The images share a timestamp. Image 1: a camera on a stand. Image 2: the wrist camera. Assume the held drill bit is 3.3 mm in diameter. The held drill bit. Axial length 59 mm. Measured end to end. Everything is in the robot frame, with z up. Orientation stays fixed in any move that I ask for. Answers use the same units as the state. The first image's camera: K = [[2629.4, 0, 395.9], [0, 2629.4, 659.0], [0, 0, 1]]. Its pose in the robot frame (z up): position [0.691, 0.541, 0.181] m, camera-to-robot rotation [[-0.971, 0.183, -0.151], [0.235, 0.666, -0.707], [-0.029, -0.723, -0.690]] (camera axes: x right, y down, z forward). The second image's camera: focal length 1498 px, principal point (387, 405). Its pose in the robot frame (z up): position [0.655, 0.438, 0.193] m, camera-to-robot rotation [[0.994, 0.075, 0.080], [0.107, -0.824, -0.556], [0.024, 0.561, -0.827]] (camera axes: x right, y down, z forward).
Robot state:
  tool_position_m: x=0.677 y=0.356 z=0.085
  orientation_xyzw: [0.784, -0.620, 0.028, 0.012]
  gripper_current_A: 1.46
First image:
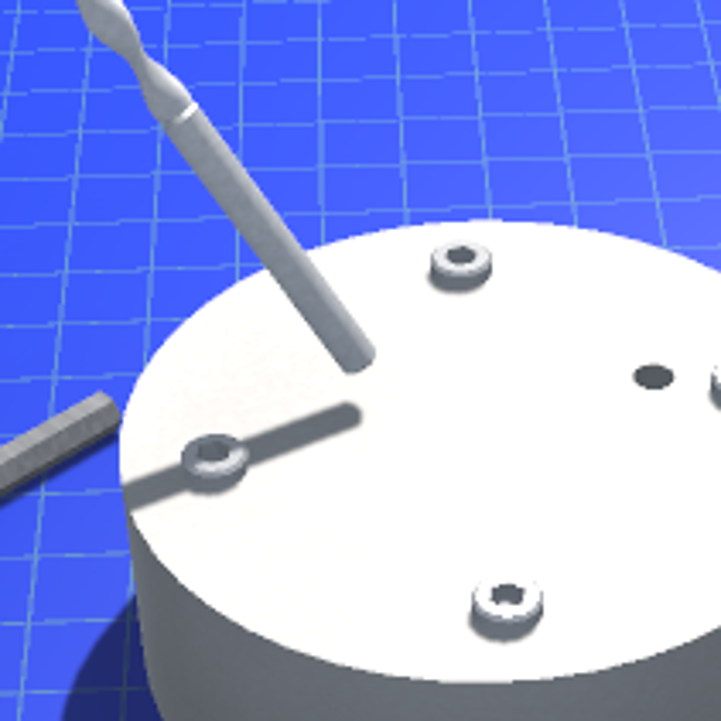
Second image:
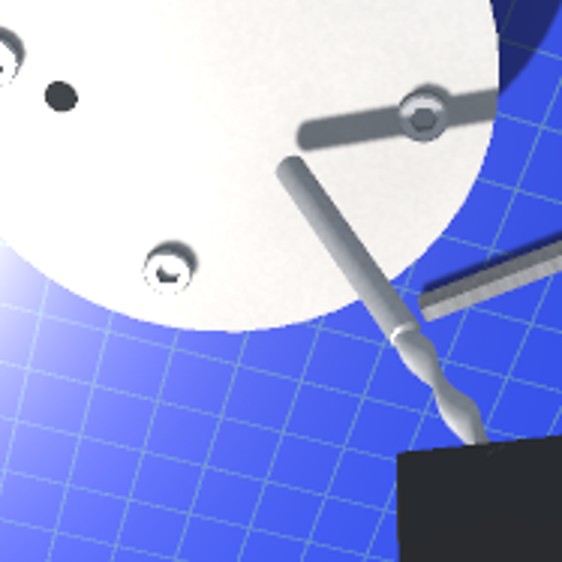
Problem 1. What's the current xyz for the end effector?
x=0.677 y=0.356 z=0.085
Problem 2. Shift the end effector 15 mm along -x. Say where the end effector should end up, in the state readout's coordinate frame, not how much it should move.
x=0.662 y=0.356 z=0.085
